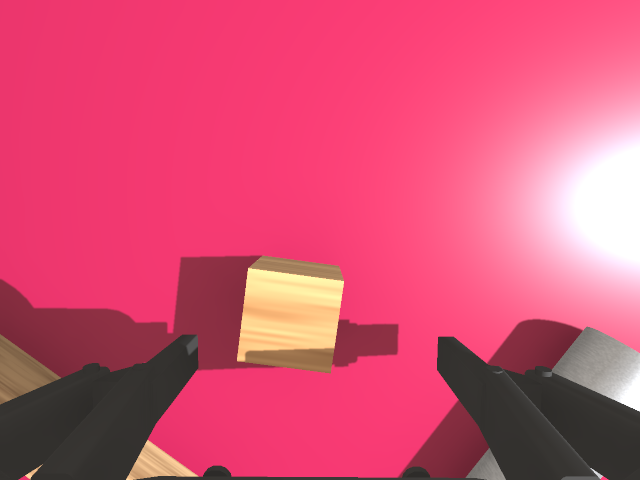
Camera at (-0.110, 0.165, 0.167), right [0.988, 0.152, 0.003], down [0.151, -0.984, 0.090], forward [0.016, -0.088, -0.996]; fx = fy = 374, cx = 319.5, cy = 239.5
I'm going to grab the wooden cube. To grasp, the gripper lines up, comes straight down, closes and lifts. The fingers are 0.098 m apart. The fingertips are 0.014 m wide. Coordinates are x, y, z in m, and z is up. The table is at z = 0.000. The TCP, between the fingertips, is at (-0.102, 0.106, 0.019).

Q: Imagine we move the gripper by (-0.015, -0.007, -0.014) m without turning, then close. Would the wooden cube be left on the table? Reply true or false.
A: true

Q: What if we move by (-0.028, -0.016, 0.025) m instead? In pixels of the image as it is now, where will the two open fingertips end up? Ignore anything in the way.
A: (89, 412) and (373, 413)

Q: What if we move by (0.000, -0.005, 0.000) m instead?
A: (196, 363) and (435, 364)
